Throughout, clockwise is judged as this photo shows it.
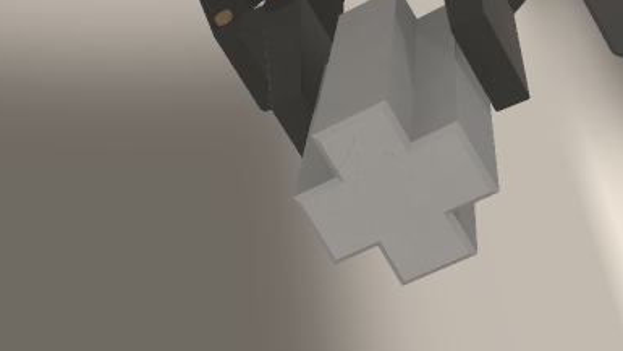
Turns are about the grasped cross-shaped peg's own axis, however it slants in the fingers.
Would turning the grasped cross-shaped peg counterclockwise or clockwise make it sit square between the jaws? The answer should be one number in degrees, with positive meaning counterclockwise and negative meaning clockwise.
-3
